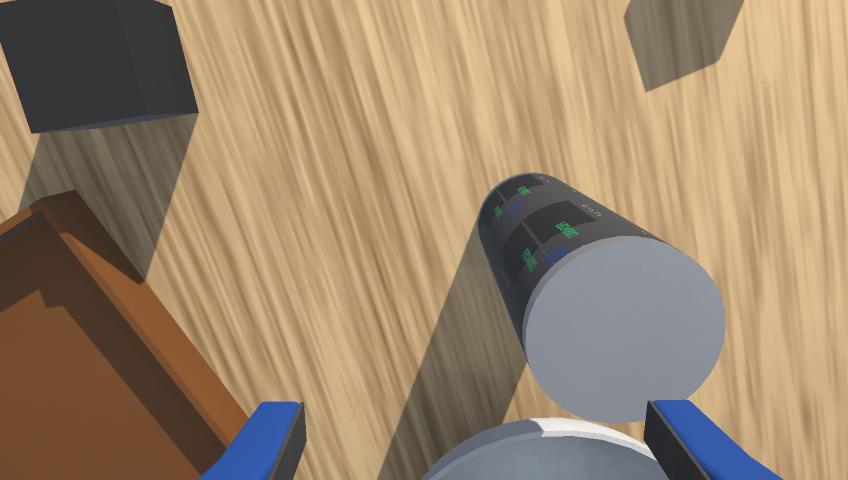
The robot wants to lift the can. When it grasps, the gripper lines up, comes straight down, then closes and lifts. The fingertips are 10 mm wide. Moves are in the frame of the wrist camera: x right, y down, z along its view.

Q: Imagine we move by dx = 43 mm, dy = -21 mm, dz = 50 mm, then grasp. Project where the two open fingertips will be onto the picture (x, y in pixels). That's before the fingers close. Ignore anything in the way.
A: (480, 298) and (714, 297)

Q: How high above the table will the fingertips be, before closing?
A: 109 mm

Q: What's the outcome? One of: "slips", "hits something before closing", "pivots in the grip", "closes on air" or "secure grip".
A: secure grip

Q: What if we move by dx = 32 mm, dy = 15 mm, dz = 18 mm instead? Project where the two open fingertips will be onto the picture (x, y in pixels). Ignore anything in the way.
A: (451, 456) and (743, 455)

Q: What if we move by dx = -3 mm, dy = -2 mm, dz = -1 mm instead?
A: (293, 410) and (634, 409)

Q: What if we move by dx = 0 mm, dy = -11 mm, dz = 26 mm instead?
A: (327, 346) and (603, 345)
